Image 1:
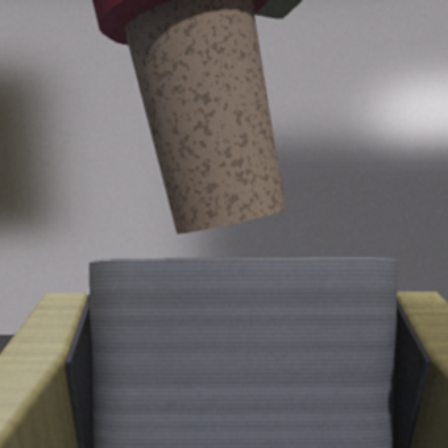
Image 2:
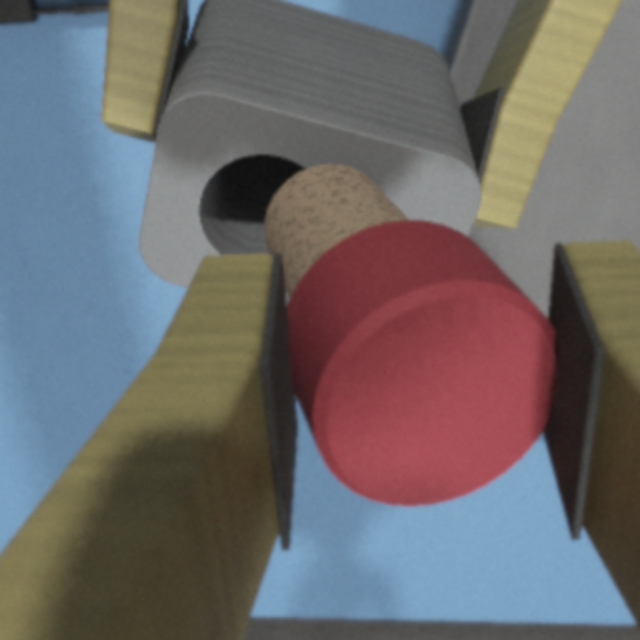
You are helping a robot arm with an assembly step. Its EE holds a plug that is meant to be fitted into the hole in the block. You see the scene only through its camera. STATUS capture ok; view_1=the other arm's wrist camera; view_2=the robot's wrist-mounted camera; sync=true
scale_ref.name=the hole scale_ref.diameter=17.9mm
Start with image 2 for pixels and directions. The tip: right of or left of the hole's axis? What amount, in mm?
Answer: right, 8.2 mm
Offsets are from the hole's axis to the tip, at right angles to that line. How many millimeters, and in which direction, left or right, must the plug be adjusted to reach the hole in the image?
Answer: 8.2 mm, left
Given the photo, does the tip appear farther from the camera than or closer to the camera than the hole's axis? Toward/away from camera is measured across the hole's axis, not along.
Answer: closer
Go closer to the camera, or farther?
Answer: Farther.
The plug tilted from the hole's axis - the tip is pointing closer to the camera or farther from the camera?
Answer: farther
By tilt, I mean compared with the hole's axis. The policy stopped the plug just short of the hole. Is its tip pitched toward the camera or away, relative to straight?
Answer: Its tip is pitched away from the camera.
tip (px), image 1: [230, 221]
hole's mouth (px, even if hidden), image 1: [277, 266]
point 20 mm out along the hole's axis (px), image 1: [277, 135]
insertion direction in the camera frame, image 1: [0.00, 1.00, 0.08]
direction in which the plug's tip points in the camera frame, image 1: [0.21, 0.94, 0.25]
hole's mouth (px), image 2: [265, 215]
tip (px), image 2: [326, 225]
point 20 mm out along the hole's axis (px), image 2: [256, 297]
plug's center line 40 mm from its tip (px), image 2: [430, 384]
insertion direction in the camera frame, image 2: [-0.03, -0.62, 0.78]
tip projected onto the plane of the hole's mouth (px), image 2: [326, 202]
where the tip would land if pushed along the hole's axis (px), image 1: [230, 264]
